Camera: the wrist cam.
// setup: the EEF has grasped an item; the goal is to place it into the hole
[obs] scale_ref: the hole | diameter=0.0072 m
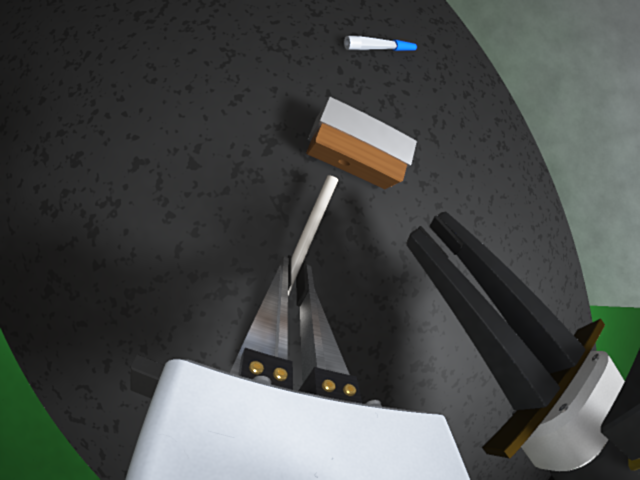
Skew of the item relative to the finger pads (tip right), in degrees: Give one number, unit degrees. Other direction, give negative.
3

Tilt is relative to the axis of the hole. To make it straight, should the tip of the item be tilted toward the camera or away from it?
The tip should be tilted 4° away from the camera.

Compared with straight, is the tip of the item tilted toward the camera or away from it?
The tip is tilted 4° toward the camera.

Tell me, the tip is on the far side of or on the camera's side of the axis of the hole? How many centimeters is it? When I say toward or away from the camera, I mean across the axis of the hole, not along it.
0.34 cm to the camera's side

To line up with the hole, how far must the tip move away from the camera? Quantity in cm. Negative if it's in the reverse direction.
0.34

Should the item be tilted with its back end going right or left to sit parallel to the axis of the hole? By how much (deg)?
4 deg right

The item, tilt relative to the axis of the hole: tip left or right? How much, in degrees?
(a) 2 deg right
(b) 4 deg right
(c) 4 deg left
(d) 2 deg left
b

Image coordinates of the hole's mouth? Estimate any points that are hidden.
(344, 162)

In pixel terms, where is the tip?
(332, 178)

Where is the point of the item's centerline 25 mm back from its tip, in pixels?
(316, 215)

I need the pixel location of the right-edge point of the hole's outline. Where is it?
(349, 164)

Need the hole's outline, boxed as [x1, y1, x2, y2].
[338, 159, 349, 165]

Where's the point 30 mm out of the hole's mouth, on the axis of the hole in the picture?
(329, 206)

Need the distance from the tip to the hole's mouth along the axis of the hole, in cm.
1.38

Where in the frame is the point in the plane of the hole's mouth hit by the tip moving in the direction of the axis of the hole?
(339, 158)
